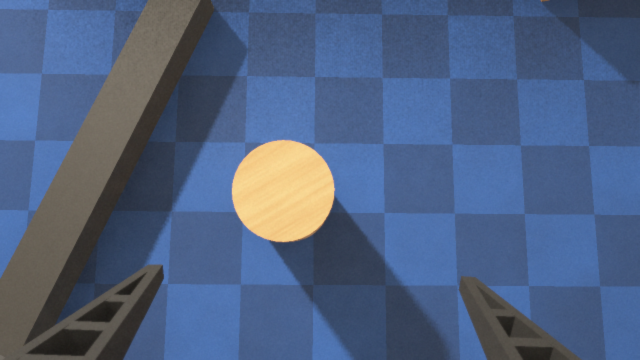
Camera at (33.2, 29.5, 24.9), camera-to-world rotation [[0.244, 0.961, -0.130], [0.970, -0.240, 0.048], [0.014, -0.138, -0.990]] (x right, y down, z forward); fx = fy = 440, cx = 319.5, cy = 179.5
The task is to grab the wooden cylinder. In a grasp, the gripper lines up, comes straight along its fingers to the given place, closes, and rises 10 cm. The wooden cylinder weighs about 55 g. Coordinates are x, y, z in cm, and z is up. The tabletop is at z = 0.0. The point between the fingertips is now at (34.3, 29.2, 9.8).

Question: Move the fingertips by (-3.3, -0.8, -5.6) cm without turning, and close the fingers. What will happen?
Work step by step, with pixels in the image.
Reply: Open fingertips: (172, 197) and (384, 206)
Their height above the table: 4.2 cm
Way in: clear.
The fingers overlap it by 2.0 cm from their tips.
Width at the pads: 4.4 cm
Once gripped, the pads press on it about 5° from head-on.
Weight: about 55 g
Center of mass: (287, 196)
The pads can hold that.
Answer: It's held firmly, and lifts cleanly.

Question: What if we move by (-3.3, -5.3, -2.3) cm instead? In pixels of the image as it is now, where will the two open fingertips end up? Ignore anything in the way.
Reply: (33, 216) and (289, 226)

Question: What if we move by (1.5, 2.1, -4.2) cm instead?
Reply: (252, 287) and (484, 295)
